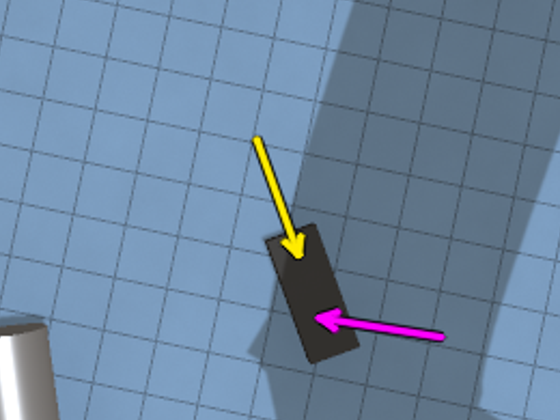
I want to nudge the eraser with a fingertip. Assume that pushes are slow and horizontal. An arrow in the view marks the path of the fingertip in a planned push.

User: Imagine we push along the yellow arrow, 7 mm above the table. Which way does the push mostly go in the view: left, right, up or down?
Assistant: down

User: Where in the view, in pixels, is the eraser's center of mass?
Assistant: (311, 292)

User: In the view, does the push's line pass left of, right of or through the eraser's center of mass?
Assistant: Through it

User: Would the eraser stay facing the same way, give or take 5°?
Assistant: Yes
